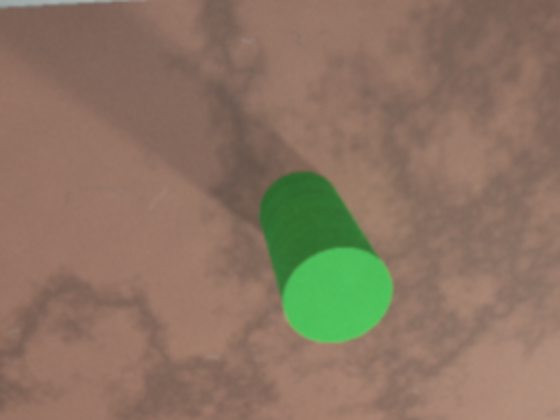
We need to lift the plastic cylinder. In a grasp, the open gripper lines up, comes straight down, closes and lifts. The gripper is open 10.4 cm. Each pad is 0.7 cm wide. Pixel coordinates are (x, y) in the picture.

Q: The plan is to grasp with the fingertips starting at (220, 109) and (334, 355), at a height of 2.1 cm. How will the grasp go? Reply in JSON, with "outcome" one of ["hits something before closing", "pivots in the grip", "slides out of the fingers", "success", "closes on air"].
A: {"outcome": "success"}
